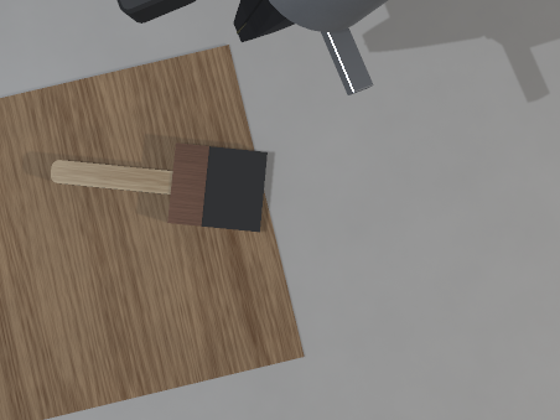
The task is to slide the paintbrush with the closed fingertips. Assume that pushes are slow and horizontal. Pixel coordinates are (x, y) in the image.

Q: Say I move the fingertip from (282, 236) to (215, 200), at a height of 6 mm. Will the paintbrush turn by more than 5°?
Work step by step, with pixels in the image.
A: In the image, it goes mostly left.
The center of mass is at (182, 184).
The push's line passes through the center of mass.
Pushing left, through the center of mass, slides it with almost no turn.
Answer: No.
